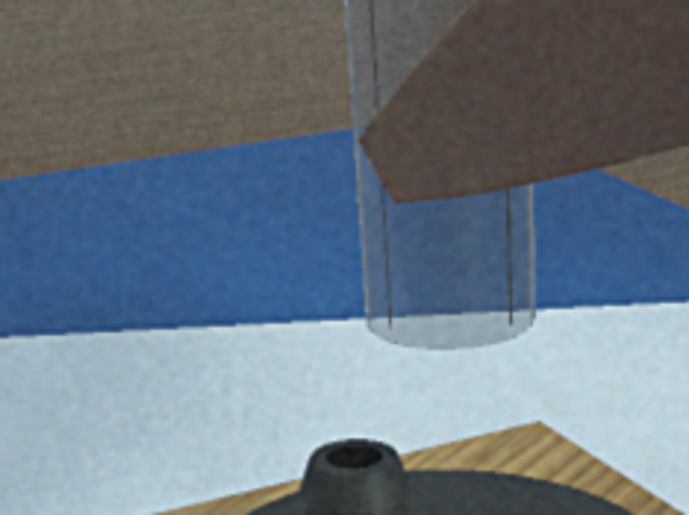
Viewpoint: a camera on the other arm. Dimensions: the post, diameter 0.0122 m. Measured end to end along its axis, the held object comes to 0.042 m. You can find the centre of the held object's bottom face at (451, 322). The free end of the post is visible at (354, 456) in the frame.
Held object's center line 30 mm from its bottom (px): (437, 12)
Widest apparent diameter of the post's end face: 90 px
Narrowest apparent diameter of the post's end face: 37 px
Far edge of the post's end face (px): (354, 438)
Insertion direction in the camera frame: [-0.01, 0.85, 0.53]
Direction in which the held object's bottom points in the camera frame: [0.02, 0.86, 0.51]
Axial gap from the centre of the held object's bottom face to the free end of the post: 14.7 mm
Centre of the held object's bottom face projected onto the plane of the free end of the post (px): (453, 454)
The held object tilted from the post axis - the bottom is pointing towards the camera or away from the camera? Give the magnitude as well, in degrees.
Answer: Towards, 1°
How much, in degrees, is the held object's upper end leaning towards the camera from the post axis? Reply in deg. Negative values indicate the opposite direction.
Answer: -1
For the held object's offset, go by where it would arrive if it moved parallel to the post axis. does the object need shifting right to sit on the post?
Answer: no
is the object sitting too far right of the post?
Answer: yes
